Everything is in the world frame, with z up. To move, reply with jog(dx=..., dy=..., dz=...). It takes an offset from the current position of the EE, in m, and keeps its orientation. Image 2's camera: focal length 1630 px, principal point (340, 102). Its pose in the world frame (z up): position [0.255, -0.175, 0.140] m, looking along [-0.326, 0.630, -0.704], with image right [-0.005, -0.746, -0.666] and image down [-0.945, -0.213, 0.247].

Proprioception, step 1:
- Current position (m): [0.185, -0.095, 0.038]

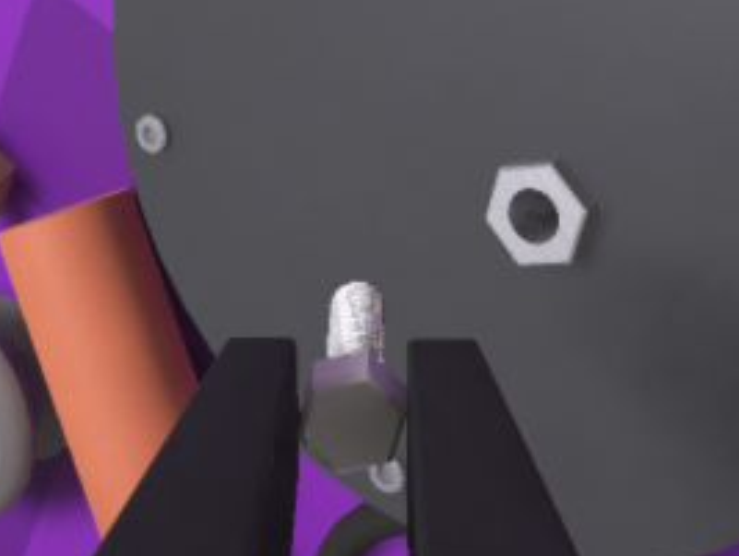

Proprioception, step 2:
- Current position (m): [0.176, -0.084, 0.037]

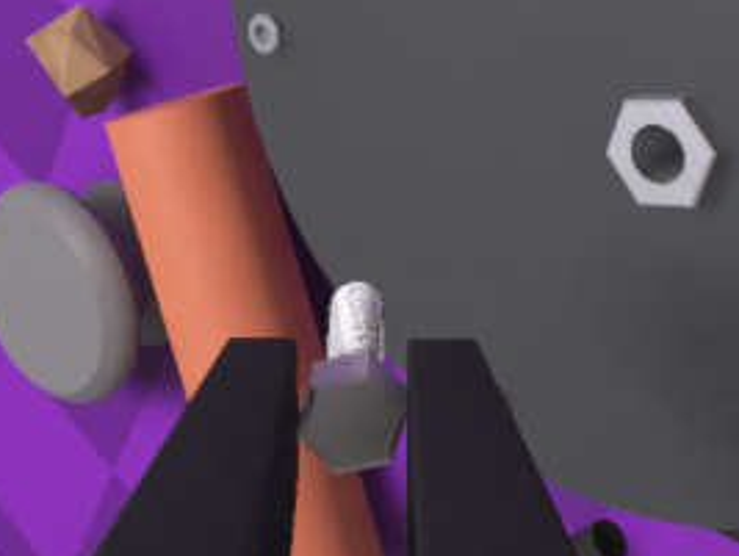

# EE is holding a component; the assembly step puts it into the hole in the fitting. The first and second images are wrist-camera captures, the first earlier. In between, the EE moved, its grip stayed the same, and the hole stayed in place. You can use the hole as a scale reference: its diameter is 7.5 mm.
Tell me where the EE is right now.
[0.176, -0.084, 0.037]

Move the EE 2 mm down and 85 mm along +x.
jog(dx=0.085, dy=0.000, dz=-0.002)

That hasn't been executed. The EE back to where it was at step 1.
jog(dx=0.009, dy=-0.011, dz=0.001)
